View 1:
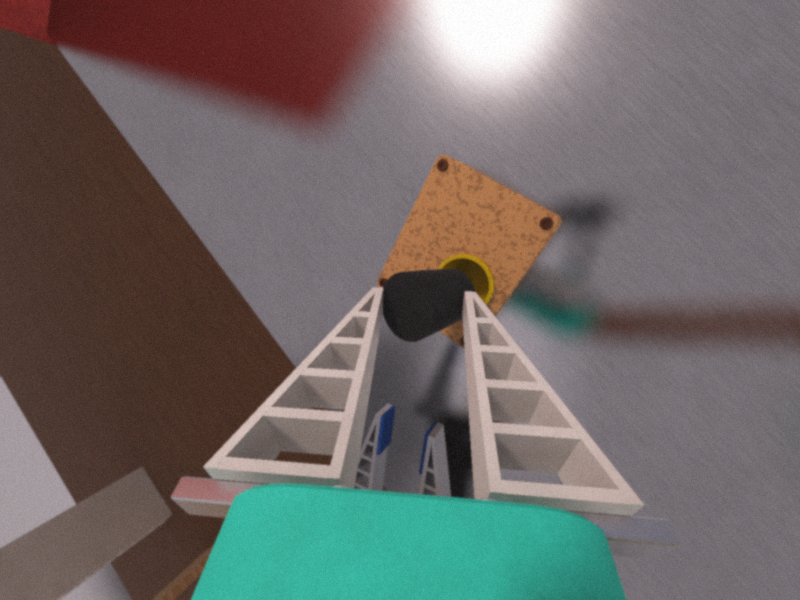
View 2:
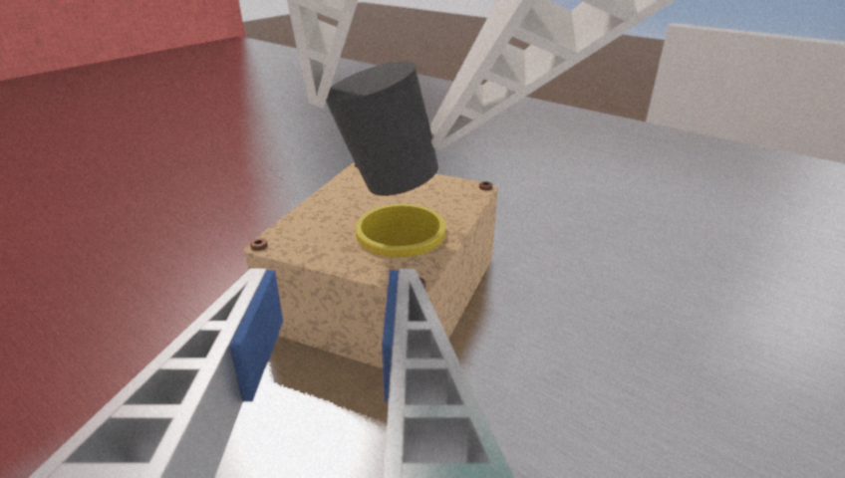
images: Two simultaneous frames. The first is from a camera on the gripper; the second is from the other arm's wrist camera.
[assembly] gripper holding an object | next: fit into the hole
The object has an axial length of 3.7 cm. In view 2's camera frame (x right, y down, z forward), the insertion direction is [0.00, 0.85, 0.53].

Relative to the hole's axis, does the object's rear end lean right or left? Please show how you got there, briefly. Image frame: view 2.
Leading end at [402, 175]
30 mm back along its center line: [376, 100]
If it were straight, that would be at [400, 96]
The difference has a component of 25.0 px left
At about 2.93 px/mm, that's 25.0 / 2.93 = 8.5 mm
Its rear end leans asin(8.5 / 30) = 16° that way, so its leading end points right
Answer: left

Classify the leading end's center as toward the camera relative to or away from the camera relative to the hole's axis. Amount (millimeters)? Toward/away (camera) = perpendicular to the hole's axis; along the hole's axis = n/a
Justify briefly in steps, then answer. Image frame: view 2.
View 2: leading end at [402, 175], hole at [400, 224]
View 1: leading end at [452, 294], hole at [462, 284]
Let g be the gap along the axis, d the offset away from view 2's camera, and s the offset to the right in view 2
s ≈ 1.4 mm
In view 2 it looks 18.1 mm out along the axis: 0.86 g + 0.51 d = 18.1
In view 1 it looks 6.9 mm out along the axis: 0.33 g - 0.59 d - 0.73 s = 6.9
Solving: g = 21.8 mm, d = -1.2 mm
Answer: 1.2 mm toward

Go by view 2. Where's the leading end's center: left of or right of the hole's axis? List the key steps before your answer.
Leading end at [402, 175], hole at [400, 224]
Gap along the axis ≈ 21.7 mm
Pushed straight in, it lands at [404, 226]
Its miss has a component of 3.6 px right
Scale that way ≈ 2.53 px/mm
Offset = 3.6 / 2.53 = 1.4 mm
Answer: right
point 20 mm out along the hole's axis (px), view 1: [451, 291]
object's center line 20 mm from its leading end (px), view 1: [429, 301]
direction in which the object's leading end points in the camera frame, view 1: [0.68, -0.17, 0.71]
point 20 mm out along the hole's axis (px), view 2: [399, 178]
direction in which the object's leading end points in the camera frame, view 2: [0.29, 0.80, 0.53]
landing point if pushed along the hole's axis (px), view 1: [464, 287]

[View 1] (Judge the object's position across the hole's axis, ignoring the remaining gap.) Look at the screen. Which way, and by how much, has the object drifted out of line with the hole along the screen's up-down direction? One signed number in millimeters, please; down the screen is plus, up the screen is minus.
+1.3 mm

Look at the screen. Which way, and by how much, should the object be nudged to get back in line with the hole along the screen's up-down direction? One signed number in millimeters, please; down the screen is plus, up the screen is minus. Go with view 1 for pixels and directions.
-1.3 mm
